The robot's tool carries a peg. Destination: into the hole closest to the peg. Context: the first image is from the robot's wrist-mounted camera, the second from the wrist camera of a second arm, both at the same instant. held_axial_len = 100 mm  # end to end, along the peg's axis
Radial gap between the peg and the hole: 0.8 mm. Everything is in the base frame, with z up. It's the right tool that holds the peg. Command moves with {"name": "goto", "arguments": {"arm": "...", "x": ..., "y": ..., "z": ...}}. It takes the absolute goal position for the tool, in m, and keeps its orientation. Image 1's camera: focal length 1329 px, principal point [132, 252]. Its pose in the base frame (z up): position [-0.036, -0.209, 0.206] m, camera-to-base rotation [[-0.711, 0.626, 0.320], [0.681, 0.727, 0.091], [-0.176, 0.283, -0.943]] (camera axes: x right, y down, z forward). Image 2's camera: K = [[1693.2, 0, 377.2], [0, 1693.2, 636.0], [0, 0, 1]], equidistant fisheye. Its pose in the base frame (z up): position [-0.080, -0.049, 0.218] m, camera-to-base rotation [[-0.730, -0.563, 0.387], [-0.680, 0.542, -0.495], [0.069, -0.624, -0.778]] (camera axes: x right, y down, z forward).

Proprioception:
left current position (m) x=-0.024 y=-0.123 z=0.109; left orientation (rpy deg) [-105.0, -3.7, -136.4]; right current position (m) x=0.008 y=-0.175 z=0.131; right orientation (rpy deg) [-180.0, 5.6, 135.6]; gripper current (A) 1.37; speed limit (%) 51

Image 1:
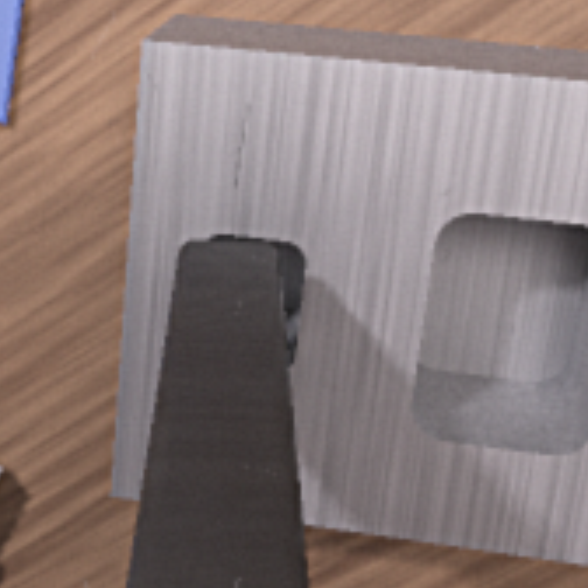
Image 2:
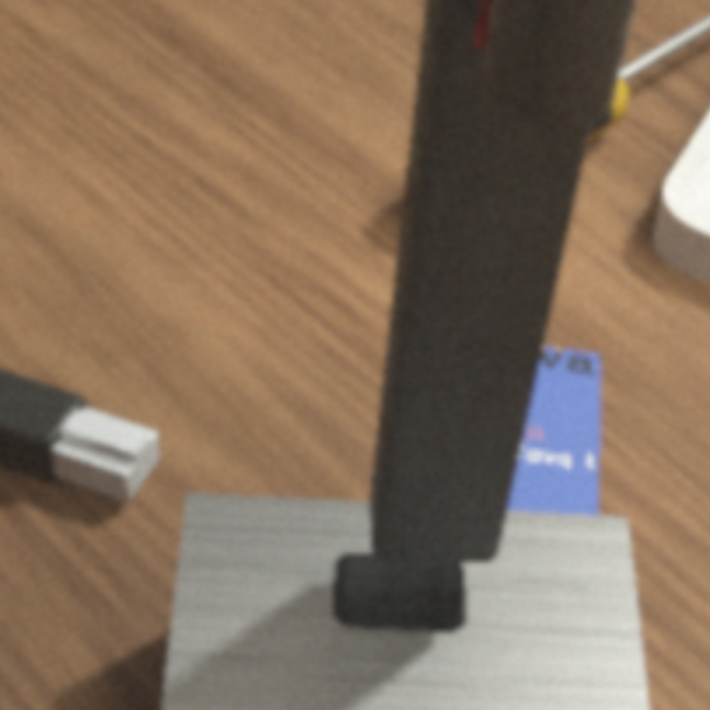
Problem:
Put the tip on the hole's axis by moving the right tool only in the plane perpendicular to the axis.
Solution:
{"name": "goto", "arguments": {"arm": "right", "x": 0.009, "y": -0.171, "z": 0.131}}

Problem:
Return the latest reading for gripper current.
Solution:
1.37 A
